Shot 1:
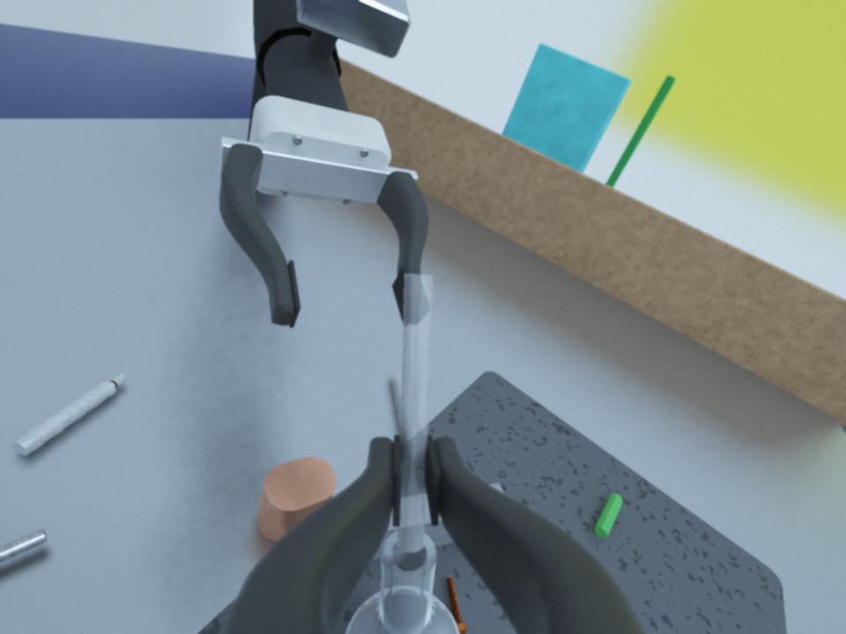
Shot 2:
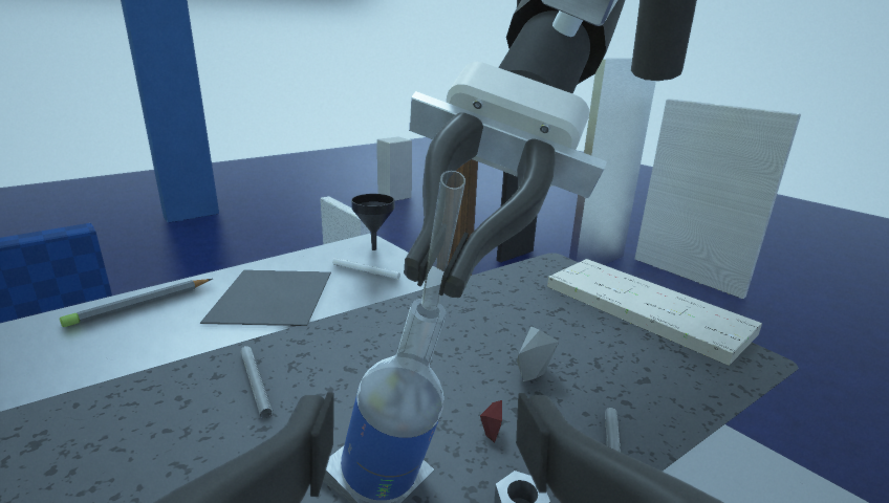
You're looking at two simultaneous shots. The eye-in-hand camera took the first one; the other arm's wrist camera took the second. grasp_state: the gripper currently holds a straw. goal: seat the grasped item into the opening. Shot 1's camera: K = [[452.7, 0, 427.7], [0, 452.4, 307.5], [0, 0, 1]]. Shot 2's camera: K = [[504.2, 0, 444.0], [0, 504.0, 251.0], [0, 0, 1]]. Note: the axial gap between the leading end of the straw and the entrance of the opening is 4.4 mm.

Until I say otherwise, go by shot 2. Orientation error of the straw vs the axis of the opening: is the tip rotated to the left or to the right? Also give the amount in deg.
right, 3°
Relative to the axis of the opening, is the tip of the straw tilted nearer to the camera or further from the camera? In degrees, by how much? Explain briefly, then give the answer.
If it were straight, the straw would be seen about 52° from end-on
It's seen about 29° from end-on
Its rear end leans 52 - 29 = 23° nearer to the camera, so its tip points further from the camera
Answer: further, 23°
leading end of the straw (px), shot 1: (410, 544)
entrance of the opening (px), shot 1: (409, 553)
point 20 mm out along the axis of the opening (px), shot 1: (412, 509)
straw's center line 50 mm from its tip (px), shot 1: (415, 379)
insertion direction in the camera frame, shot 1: [-0.06, 0.88, 0.48]
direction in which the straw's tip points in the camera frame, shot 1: [-0.03, 0.99, 0.10]
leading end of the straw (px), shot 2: (430, 302)
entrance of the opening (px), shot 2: (428, 310)
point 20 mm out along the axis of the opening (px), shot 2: (439, 275)
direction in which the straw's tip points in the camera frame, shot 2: [-0.11, 0.57, 0.81]
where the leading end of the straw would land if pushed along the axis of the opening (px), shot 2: (428, 310)
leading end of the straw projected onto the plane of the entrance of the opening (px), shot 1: (409, 553)
